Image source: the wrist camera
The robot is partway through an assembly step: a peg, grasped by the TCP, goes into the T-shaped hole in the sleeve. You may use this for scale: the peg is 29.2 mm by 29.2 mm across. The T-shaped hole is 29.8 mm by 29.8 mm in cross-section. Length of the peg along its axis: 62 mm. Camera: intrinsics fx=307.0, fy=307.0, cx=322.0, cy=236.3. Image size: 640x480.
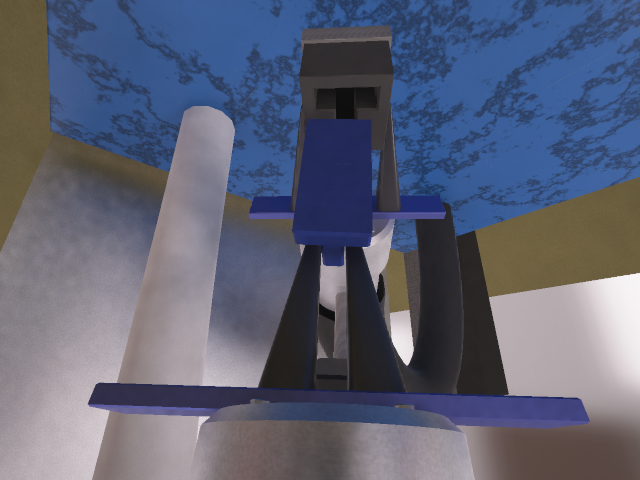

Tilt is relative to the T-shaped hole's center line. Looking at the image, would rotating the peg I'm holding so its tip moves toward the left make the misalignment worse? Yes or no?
No
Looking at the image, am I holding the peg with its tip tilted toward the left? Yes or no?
No
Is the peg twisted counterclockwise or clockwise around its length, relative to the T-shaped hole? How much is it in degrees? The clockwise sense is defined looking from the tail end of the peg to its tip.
clockwise, 1 degree
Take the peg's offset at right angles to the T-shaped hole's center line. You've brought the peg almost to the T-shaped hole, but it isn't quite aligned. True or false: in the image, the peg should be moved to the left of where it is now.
False
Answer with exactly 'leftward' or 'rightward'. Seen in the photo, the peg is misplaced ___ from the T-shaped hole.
leftward
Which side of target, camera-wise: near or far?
Far.
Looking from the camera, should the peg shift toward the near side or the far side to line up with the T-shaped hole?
Near side
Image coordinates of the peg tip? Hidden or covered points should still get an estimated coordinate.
[339, 141]
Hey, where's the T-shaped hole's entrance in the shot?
[345, 117]
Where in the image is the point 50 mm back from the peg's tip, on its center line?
[334, 227]
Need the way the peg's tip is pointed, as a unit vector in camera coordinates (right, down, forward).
[0.07, -0.87, 0.48]
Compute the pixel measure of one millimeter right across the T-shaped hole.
2.0
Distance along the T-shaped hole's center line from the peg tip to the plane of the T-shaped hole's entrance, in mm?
10.7 mm
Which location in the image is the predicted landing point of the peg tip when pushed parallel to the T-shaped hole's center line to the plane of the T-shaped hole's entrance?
[339, 128]
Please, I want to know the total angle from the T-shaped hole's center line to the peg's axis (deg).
5 degrees
